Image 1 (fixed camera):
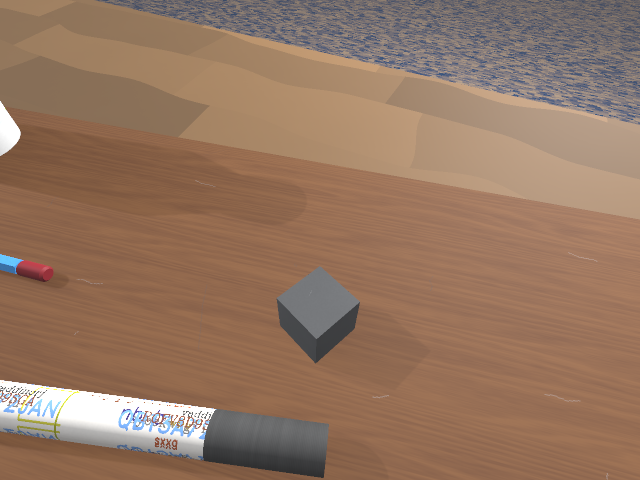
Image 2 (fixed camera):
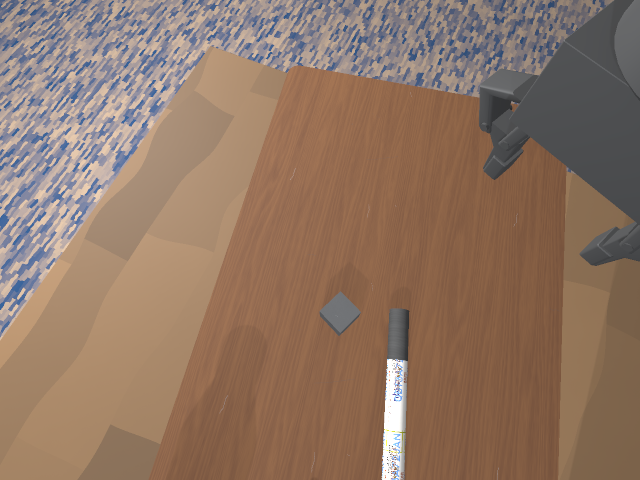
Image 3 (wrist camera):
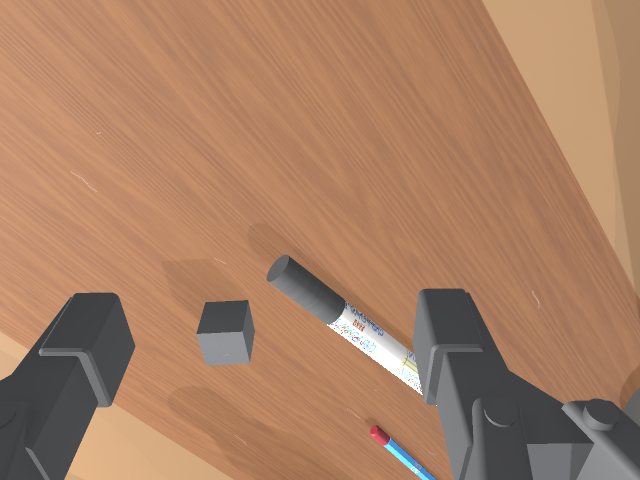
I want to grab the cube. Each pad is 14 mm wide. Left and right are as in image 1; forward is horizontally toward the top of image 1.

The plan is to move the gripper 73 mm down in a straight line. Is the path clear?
Yes.
